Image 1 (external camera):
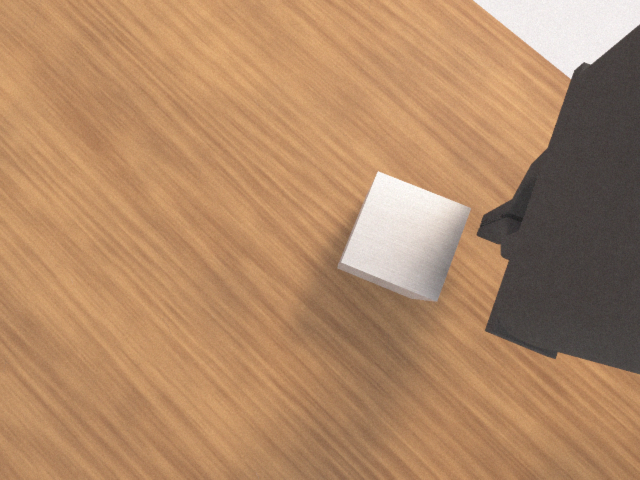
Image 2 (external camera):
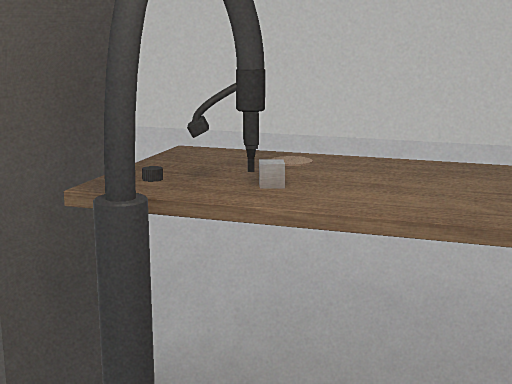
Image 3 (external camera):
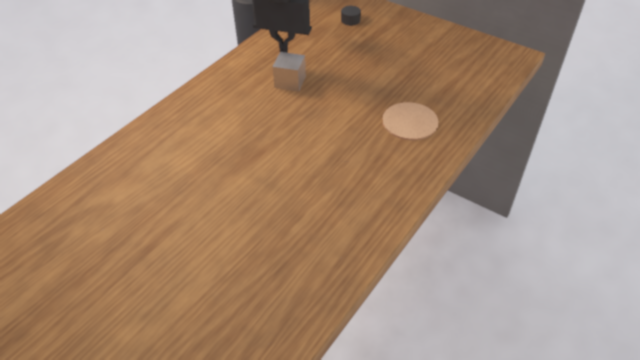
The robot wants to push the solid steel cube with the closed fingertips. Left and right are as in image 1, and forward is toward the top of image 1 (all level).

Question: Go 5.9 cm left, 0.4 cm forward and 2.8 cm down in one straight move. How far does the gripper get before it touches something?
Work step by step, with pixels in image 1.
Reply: Path of the gripper's tip: [491, 229] to [366, 230]
Height above the table: 3.3 cm to 0.5 cm
After 1.3 cm, a finger hits the solid steel cube at [462, 230].
Answer: About 1.3 cm
